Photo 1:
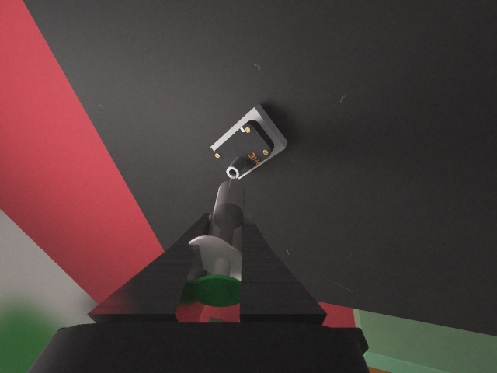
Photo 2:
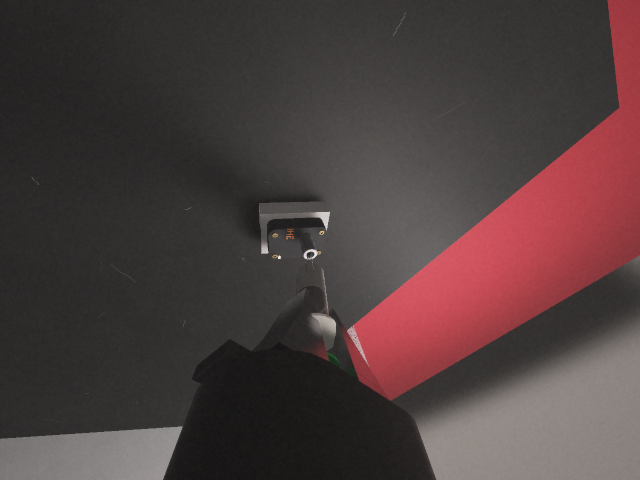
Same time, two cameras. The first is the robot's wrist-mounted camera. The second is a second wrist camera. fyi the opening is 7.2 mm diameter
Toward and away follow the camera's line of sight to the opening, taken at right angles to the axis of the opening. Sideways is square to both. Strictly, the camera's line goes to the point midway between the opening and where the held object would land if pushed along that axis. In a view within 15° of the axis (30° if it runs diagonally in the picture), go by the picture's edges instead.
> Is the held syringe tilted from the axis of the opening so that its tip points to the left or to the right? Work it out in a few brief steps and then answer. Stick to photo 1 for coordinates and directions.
Tip at (233, 176)
50 mm back along its center line: (228, 216)
If it were straight, that would be at (207, 213)
The difference has a component of 18.8 px to the right
At about 1.55 px/mm, that's 18.8 / 1.55 = 12.1 mm
Its rear end leans asin(12.1 / 50) = 14° that way, so its tip points to the left
Answer: Left

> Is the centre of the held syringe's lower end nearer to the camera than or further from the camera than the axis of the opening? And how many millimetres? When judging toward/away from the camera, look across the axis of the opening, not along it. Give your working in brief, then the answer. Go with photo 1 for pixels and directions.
Photo 1: tip at (233, 176), opening at (232, 173)
Photo 2: tip at (309, 257), opening at (310, 254)
Let g be the gap along the axis, d the offset away from photo 1's camera, and s the offset to the right in photo 1
s ≈ 2.3 mm
In photo 1 it looks 1.9 mm out along the axis: 0.59 g + 0.81 d - 0.01 s = 1.9
In photo 2 it looks -1.4 mm across the axis (right is positive): 1.0 d + 0.05 s = -1.4
Solving: g = 5.3 mm, d = -1.5 mm
Answer: Nearer, 1.5 mm
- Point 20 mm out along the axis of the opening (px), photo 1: (224, 184)
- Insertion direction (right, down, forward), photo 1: [0.28, -0.53, 0.80]
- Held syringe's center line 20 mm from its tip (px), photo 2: (310, 272)
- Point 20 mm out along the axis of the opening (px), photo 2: (315, 272)
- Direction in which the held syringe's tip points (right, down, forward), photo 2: [-0.06, -0.48, 0.88]
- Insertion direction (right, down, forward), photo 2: [-0.24, -0.64, 0.73]
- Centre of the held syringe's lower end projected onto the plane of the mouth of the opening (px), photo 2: (308, 253)
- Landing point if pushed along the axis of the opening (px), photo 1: (235, 173)

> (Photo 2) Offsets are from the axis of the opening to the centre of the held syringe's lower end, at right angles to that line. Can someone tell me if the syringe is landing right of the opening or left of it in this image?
It's landing left of it.
